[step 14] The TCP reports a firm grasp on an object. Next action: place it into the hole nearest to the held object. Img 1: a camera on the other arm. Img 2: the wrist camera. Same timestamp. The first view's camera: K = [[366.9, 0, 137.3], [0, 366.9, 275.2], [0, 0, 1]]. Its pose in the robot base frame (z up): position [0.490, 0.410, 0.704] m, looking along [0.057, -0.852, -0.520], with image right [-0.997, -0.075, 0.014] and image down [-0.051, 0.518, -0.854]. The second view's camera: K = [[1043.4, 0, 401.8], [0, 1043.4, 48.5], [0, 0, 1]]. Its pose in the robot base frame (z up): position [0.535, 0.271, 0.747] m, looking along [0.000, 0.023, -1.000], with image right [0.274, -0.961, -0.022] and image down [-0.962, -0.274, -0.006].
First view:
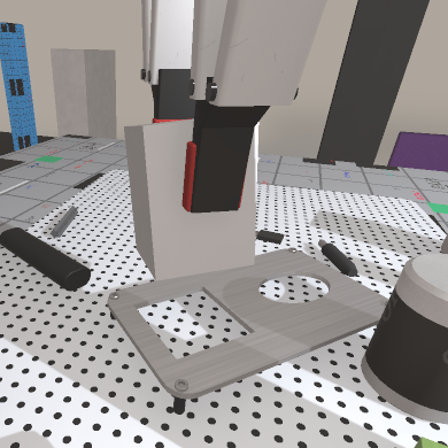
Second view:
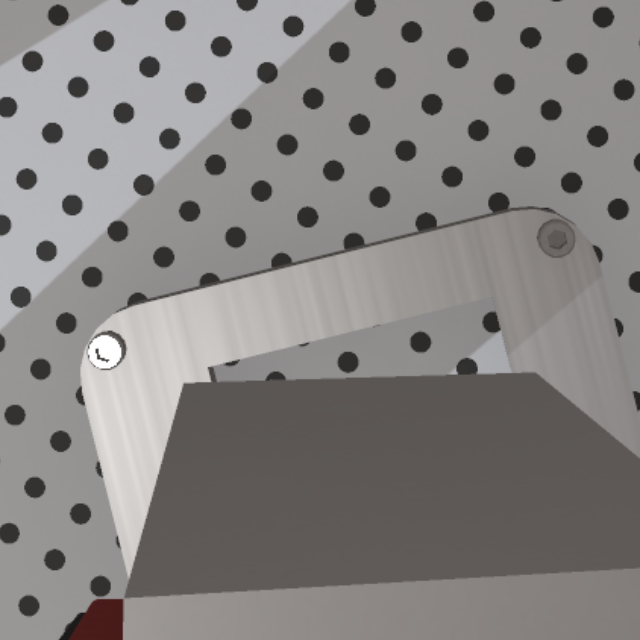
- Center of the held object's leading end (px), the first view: [189, 256]
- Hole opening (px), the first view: [191, 317]
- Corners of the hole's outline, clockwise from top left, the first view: [133, 305], [203, 286], [255, 331], [176, 359]
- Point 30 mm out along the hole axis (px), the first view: [197, 267]
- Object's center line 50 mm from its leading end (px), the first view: [184, 139]
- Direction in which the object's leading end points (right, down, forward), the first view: [0.10, 0.92, 0.39]
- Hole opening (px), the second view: [385, 475]
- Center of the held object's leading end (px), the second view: [362, 560]
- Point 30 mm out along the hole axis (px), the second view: [376, 573]
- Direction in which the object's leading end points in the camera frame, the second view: [-0.14, 0.08, 0.99]
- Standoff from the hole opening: 37 mm
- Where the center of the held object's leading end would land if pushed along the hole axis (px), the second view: [377, 442]
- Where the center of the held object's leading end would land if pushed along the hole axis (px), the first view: [183, 320]
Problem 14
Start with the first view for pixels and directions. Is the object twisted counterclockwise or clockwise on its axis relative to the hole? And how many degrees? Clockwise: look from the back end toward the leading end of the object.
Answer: Clockwise, 15°
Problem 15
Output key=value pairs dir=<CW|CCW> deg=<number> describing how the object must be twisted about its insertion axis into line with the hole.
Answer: dir=CCW deg=15
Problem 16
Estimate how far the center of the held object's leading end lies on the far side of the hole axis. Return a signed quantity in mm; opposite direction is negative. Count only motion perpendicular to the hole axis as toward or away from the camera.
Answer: -3
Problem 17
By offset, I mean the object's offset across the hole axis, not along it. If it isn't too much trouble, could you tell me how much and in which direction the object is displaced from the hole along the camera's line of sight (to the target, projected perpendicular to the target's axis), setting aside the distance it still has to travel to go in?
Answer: 3 mm toward the camera
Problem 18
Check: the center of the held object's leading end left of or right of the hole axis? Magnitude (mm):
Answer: Left, 4 mm
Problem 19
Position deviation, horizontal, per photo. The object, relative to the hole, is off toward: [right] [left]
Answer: Left
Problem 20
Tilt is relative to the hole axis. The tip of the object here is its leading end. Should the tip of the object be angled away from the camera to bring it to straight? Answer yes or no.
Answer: yes
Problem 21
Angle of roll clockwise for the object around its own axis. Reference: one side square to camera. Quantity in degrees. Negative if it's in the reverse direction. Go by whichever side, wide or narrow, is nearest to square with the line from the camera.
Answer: -17
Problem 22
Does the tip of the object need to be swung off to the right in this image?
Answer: No.
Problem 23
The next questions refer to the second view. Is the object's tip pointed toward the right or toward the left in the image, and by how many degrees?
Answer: Toward the left, 9°
